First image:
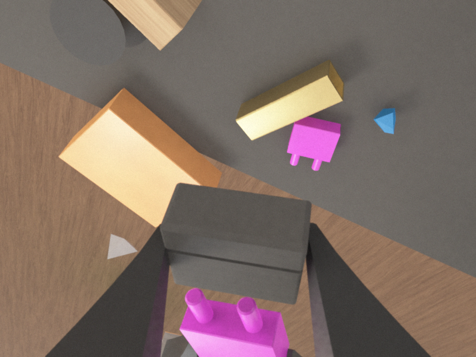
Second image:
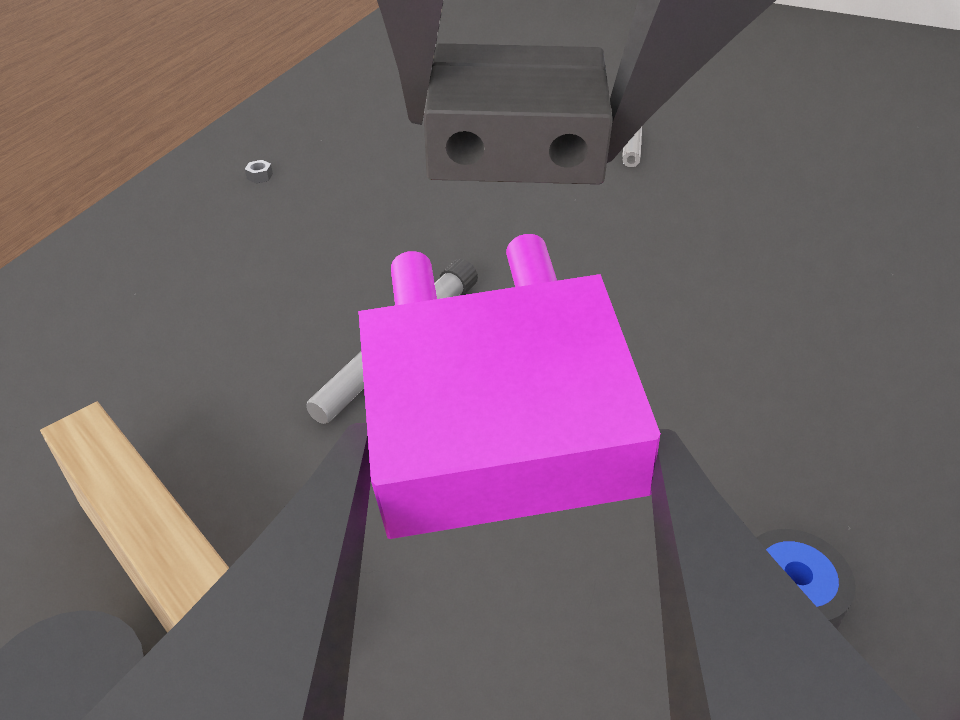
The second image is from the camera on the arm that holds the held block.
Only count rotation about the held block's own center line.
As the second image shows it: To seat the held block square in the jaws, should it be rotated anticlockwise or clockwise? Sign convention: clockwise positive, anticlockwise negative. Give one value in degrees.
3
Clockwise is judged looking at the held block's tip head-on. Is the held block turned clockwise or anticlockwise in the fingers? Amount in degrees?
clockwise, 3°
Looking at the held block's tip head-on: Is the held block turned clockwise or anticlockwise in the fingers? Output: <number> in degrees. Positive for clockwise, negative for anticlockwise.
3
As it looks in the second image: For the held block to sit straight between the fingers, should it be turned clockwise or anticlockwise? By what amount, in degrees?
clockwise, 3°
